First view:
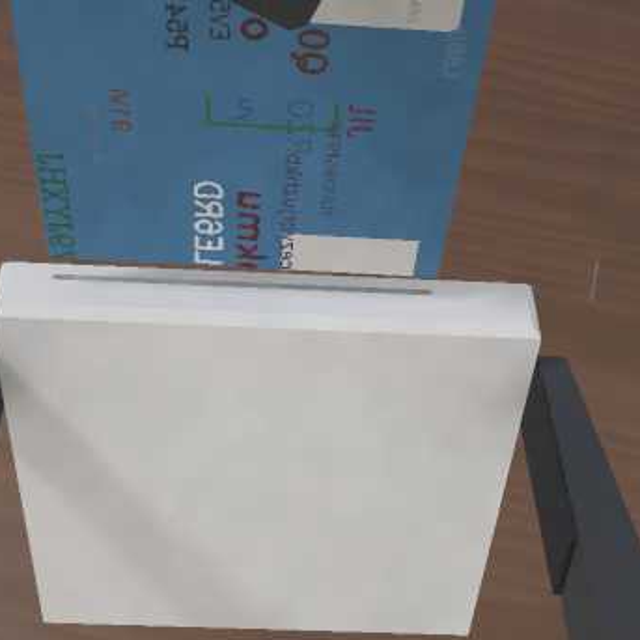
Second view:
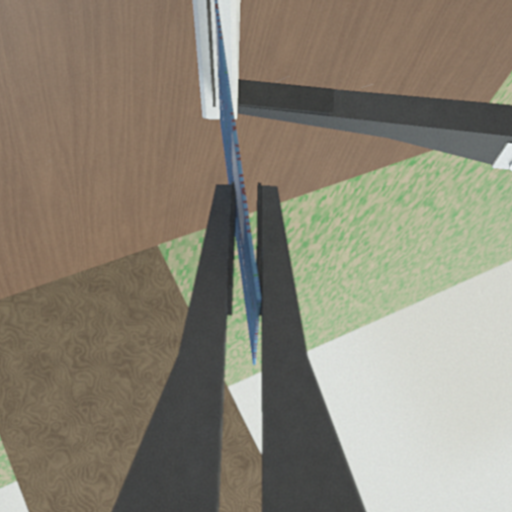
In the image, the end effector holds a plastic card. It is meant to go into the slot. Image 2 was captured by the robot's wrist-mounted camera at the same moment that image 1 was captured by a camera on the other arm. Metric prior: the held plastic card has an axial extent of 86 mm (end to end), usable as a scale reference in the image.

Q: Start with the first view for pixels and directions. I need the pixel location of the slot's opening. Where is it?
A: [244, 284]
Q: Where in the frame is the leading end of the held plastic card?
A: [244, 266]
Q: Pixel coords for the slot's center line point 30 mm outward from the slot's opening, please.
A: [247, 91]
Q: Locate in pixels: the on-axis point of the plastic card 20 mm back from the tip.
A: [248, 151]
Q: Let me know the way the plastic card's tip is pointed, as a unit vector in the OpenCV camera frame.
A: [-0.07, 0.54, 0.84]
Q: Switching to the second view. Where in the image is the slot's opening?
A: [211, 53]
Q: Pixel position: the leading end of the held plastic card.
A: [218, 66]
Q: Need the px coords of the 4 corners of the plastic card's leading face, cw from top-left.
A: [214, 1], [217, 1], [222, 117], [219, 118]
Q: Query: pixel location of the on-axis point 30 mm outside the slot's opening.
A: [207, 137]
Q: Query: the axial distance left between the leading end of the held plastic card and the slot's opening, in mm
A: 5
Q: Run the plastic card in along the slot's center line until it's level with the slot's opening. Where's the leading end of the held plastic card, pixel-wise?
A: [219, 53]
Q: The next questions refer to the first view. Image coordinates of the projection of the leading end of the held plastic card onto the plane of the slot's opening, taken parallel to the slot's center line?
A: [244, 295]
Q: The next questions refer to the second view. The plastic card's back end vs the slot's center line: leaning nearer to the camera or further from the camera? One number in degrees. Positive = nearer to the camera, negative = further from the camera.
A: 1
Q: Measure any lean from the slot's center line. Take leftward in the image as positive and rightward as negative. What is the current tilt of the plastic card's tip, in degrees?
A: 8°
